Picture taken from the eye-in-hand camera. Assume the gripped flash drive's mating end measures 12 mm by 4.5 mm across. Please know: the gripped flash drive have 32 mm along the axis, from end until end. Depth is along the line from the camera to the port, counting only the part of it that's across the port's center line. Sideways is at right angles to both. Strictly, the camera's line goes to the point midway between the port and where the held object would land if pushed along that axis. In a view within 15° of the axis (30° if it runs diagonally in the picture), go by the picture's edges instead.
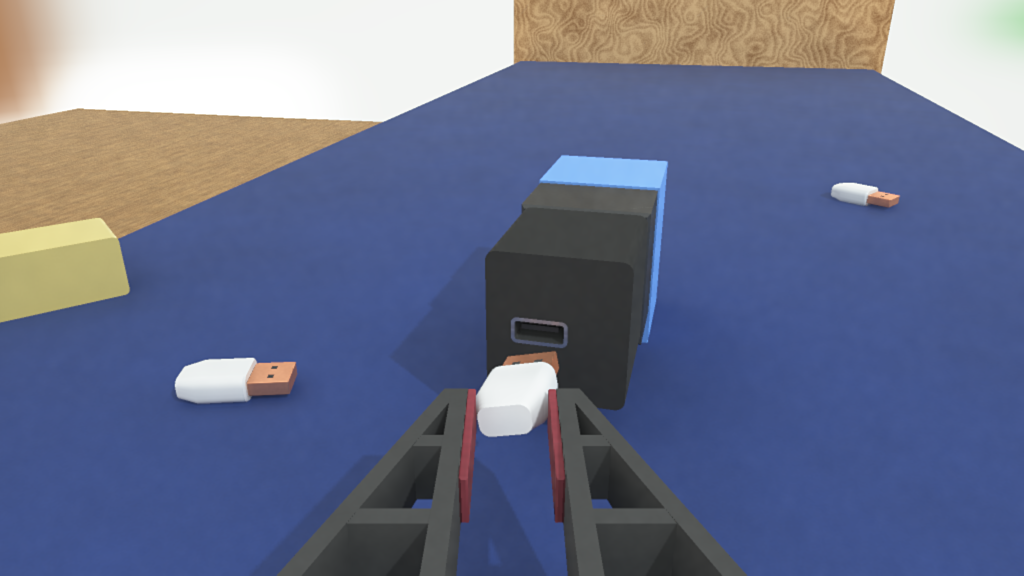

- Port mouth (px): (538, 332)
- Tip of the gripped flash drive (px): (533, 362)
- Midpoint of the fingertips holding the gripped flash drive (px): (512, 408)
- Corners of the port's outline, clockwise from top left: (514, 320), (564, 326), (563, 344), (514, 339)
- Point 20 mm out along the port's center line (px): (519, 370)
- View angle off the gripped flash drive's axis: 23 degrees
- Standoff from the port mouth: 11 mm
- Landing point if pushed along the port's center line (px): (543, 341)

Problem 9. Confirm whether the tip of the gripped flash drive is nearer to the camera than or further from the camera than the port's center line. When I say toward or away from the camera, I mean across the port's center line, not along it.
Further

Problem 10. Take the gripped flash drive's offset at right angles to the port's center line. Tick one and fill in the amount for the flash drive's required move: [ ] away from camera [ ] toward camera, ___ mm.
Toward camera, 2 mm

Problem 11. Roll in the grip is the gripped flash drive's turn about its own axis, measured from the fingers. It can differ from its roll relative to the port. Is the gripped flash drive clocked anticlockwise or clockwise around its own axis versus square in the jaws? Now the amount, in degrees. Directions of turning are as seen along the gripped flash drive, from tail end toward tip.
Anticlockwise, 11 degrees

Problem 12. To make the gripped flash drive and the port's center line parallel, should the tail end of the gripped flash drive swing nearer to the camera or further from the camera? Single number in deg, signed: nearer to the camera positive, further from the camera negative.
-8

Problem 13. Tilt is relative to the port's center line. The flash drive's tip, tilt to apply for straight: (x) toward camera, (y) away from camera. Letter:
x

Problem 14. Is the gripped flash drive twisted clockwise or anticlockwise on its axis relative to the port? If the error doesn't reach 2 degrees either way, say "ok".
Anticlockwise
